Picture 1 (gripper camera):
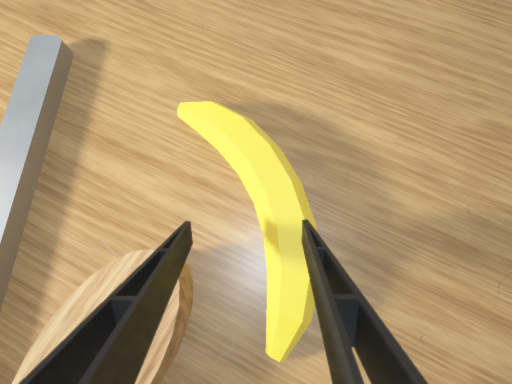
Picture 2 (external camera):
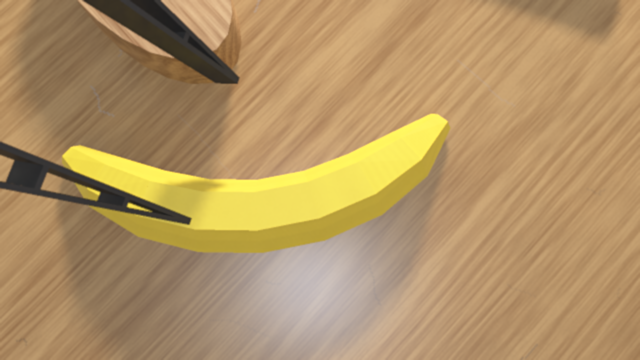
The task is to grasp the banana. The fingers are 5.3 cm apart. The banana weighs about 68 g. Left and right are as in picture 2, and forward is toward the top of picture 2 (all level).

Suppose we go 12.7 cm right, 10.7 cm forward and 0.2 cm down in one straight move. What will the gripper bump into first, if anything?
Nothing
